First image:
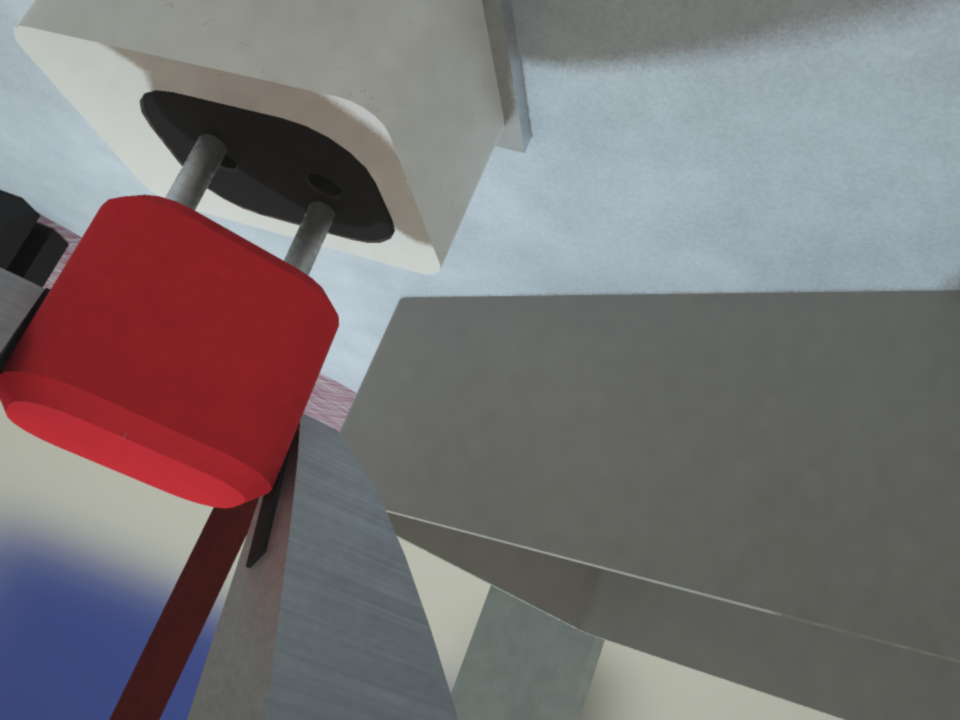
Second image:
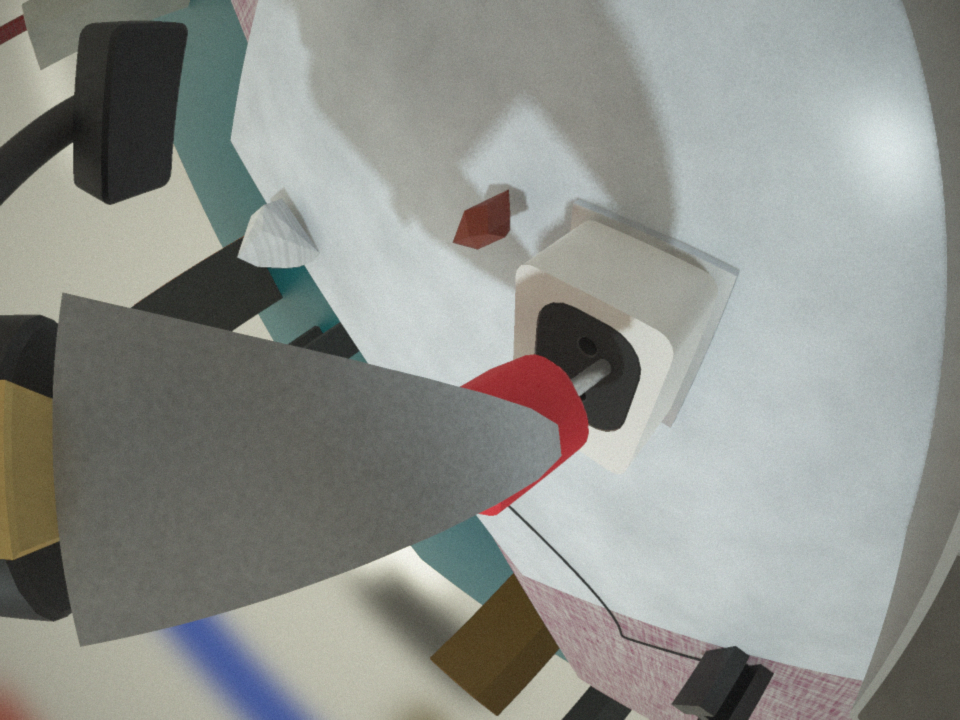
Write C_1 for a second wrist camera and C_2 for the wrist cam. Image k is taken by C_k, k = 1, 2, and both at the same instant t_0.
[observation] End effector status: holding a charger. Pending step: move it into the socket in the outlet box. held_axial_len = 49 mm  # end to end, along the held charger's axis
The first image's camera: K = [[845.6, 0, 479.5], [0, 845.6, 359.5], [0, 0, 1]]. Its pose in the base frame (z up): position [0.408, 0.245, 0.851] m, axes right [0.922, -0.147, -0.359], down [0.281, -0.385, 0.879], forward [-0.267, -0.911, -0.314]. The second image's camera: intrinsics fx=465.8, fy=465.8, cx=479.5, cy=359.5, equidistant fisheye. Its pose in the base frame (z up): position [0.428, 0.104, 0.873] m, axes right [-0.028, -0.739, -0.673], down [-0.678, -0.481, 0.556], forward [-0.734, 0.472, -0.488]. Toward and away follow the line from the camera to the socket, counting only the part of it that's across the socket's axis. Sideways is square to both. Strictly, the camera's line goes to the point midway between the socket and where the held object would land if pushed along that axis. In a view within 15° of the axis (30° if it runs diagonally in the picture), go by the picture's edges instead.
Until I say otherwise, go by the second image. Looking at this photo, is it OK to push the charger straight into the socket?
No. Tilt the charger's tail end 8° right and 4° away from the camera, pivoting on its tip. Roll it 41° counterclockwise, as seen from its tail end. Then push it straight in.
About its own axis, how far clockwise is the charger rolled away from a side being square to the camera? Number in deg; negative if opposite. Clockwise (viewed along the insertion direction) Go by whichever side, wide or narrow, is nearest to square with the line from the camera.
13
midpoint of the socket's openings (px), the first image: [270, 172]
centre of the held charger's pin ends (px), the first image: [270, 176]
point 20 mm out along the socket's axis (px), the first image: [211, 281]
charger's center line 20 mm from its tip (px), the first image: [218, 280]
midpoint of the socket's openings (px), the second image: [581, 371]
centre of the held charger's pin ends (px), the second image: [581, 372]
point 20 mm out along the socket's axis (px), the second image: [536, 418]
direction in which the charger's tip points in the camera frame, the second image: [0.75, -0.42, 0.51]
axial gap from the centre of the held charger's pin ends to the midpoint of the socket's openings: 1 mm
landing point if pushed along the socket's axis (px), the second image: [582, 371]
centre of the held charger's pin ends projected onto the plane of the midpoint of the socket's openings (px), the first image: [271, 173]
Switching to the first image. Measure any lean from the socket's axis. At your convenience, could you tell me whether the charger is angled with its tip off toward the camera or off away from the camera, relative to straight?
Away
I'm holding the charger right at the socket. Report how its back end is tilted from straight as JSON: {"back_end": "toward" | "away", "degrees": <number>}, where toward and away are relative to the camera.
{"back_end": "toward", "degrees": 9}
